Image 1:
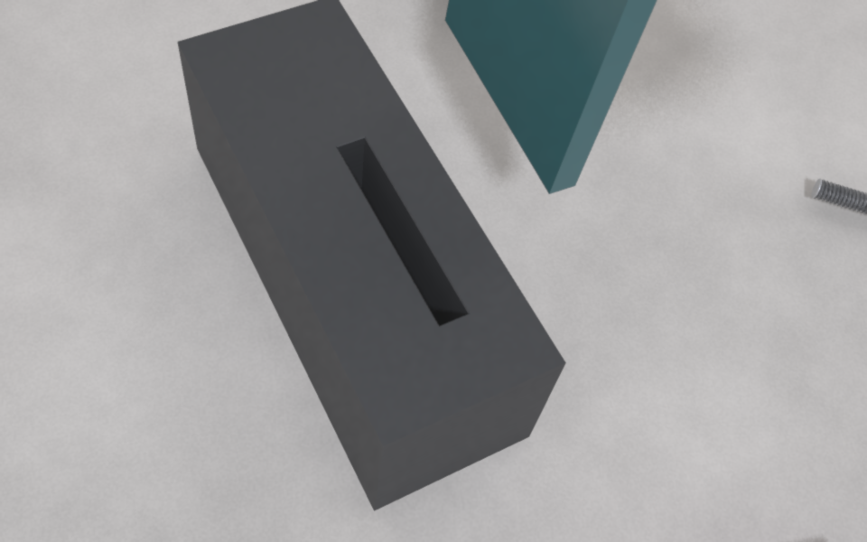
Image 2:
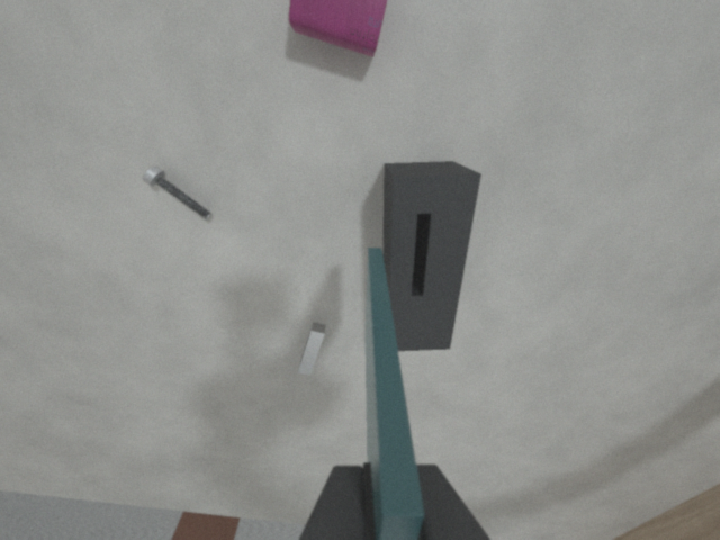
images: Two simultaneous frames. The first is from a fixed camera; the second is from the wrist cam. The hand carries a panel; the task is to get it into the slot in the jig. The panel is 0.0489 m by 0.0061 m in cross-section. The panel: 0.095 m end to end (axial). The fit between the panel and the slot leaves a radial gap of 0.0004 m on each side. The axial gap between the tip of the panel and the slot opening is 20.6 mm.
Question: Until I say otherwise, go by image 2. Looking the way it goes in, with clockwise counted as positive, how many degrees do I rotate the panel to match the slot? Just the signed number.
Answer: -3

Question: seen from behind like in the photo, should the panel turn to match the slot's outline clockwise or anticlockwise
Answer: anticlockwise

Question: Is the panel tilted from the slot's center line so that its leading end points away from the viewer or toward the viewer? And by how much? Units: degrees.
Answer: 1° away

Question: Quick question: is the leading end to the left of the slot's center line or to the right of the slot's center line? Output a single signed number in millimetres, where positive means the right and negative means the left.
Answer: -28.3
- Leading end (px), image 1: (506, 100)
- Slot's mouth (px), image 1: (399, 226)
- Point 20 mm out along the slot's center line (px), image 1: (406, 170)
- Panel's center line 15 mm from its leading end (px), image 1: (521, 49)
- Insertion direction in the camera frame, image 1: [-0.09, 0.51, 0.86]
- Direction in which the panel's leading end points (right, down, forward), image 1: [-0.13, 0.51, 0.85]
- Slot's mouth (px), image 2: (420, 258)
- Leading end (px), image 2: (372, 293)
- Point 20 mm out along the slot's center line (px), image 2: (429, 277)
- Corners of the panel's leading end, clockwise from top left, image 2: (368, 247), (381, 247), (376, 332), (364, 332)
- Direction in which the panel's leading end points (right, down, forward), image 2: [0.00, -0.47, 0.88]
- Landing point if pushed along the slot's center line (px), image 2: (370, 272)
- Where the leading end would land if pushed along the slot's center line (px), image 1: (492, 159)
